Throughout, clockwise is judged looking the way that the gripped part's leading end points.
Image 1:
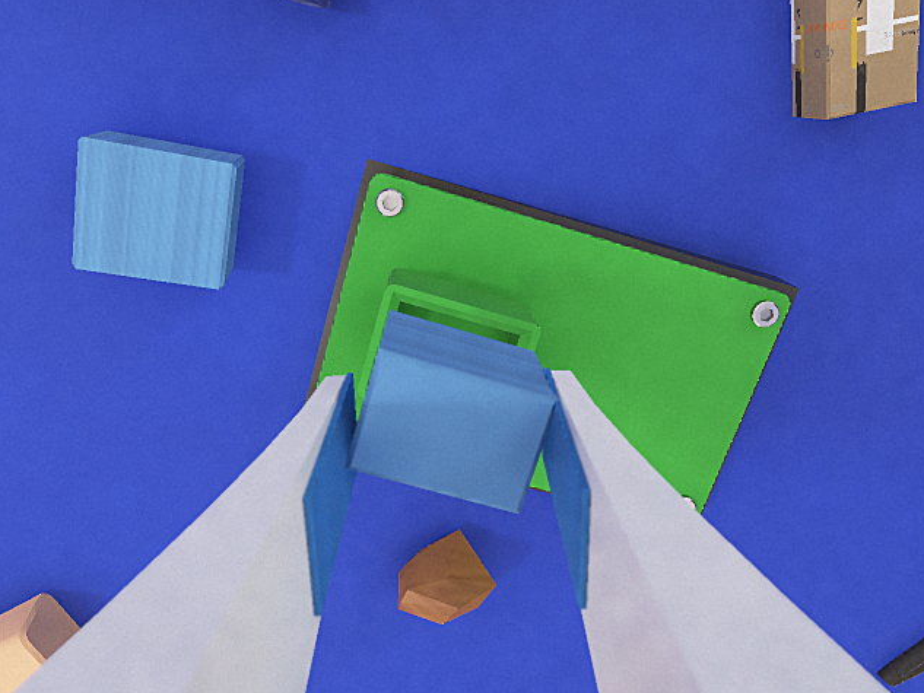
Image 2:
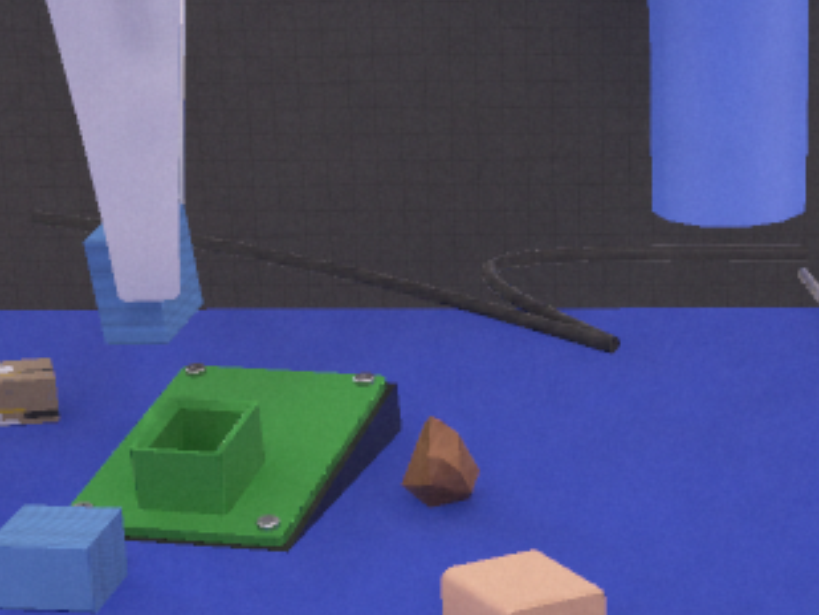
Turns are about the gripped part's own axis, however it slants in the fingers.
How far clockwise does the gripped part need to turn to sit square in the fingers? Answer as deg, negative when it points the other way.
-18
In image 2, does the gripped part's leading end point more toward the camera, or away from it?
away
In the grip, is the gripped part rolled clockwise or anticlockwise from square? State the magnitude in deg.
clockwise, 18°
